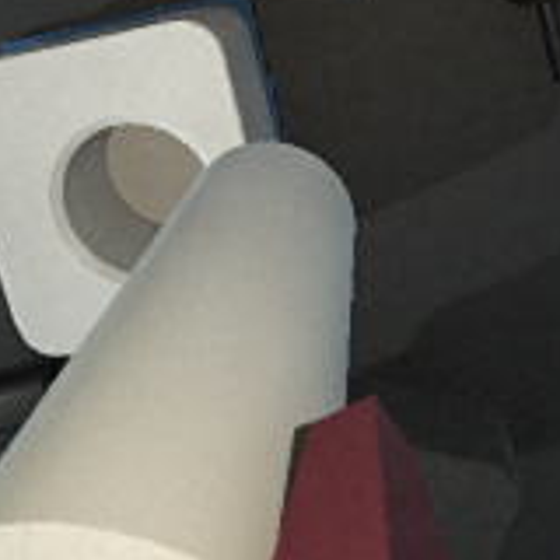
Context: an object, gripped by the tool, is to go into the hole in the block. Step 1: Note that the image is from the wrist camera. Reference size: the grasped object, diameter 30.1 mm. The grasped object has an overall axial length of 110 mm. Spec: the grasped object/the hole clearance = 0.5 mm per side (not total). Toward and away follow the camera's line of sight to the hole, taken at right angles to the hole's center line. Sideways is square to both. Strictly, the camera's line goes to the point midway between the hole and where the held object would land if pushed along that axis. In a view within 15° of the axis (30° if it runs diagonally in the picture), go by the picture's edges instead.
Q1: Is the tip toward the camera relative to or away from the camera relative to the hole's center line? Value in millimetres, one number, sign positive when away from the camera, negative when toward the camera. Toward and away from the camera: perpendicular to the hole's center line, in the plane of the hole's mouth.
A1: -14.0

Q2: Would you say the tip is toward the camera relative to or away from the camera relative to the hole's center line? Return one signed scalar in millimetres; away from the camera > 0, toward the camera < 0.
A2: -14.0
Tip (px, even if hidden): x=270, y=219
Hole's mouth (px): x=135, y=204
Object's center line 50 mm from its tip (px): x=228, y=341
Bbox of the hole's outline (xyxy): [59, 125, 214, 279]
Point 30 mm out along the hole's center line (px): x=88, y=259
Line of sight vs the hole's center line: 23°
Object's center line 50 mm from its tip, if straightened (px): x=228, y=341
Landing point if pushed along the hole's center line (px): x=274, y=208
